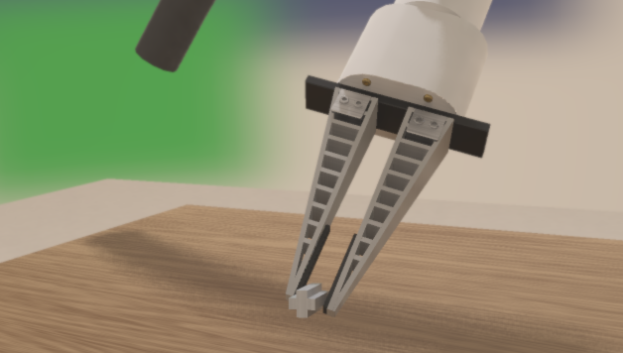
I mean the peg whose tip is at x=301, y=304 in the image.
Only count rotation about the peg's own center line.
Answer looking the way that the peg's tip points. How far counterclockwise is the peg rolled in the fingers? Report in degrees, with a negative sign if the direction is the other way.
-17
